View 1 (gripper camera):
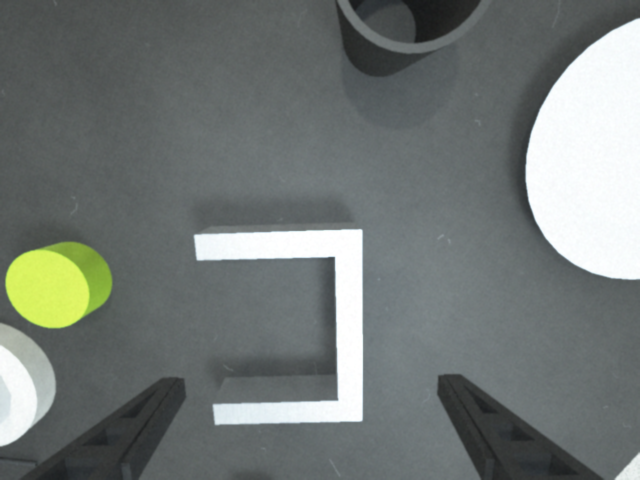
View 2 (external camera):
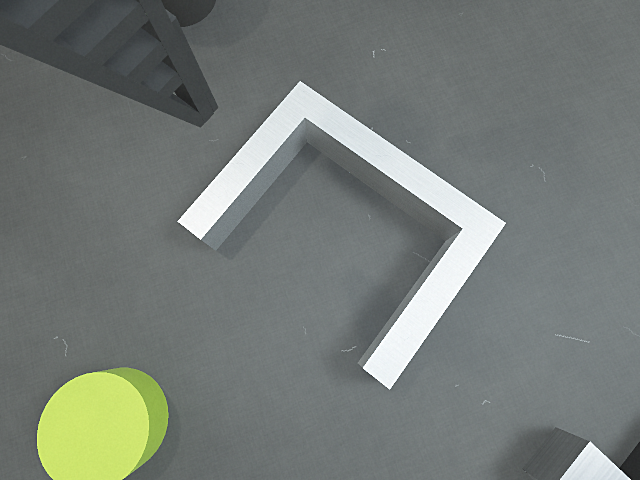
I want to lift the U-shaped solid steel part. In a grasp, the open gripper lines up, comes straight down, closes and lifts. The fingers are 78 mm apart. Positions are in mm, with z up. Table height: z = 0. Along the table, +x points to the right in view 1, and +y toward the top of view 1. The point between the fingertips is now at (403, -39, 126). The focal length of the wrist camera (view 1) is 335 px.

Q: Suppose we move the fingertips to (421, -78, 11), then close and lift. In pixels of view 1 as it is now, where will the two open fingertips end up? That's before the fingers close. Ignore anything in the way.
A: (285, 329) and (401, 328)

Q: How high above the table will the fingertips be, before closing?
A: 11 mm

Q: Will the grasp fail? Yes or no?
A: No

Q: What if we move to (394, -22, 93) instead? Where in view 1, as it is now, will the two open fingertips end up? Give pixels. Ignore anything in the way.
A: (193, 296) and (389, 294)

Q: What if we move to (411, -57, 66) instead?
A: (252, 342) and (408, 340)

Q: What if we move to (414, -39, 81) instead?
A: (250, 322) and (426, 319)

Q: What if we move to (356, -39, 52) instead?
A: (151, 296) and (299, 295)

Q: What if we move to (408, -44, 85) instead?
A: (234, 338) and (414, 335)

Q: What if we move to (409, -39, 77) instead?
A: (241, 317) and (413, 315)

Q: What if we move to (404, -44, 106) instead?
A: (209, 365) and (419, 363)
